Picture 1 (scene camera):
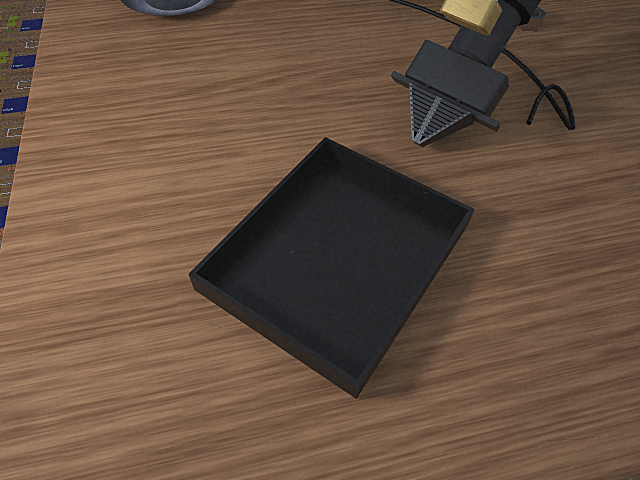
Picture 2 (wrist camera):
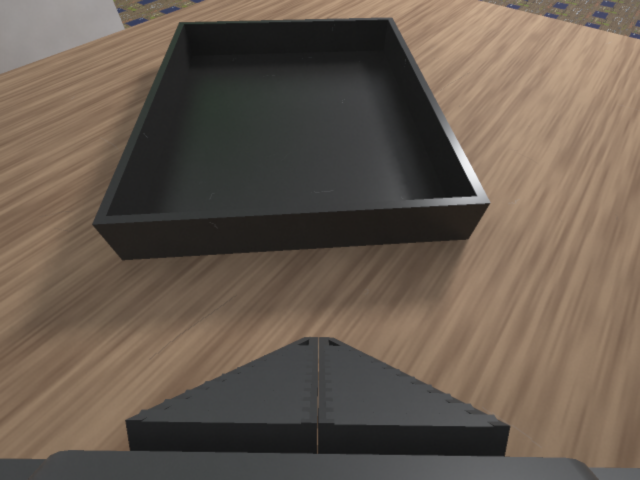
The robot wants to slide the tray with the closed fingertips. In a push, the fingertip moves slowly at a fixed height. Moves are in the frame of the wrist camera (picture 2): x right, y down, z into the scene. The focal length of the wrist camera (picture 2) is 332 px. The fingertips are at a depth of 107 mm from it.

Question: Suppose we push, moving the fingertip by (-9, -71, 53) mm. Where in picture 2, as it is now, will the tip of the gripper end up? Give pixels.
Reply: (299, 170)

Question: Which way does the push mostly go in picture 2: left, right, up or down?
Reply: up

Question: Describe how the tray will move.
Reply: It slides along with almost no turn.
